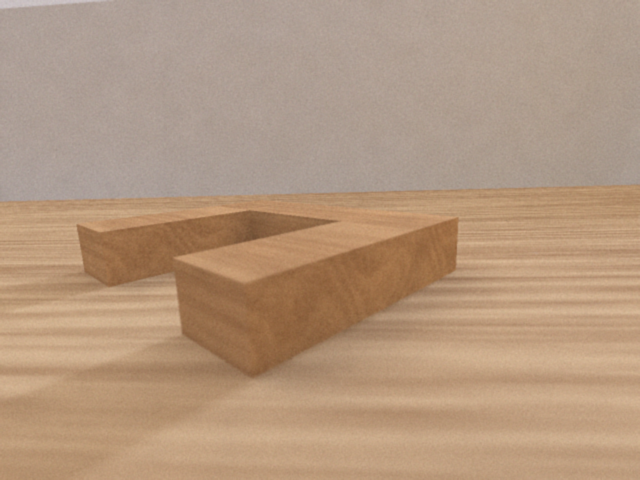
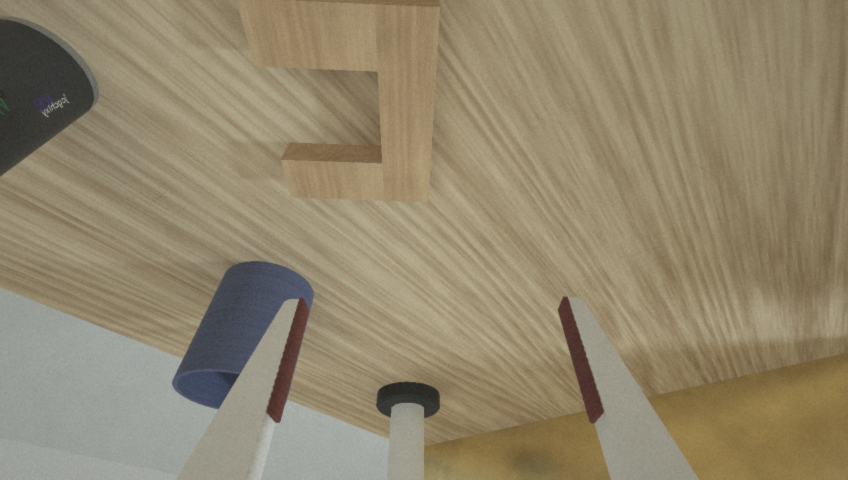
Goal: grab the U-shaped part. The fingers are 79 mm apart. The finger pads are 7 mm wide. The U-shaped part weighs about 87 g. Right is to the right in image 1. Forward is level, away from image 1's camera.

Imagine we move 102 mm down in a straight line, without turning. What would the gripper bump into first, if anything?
Nothing
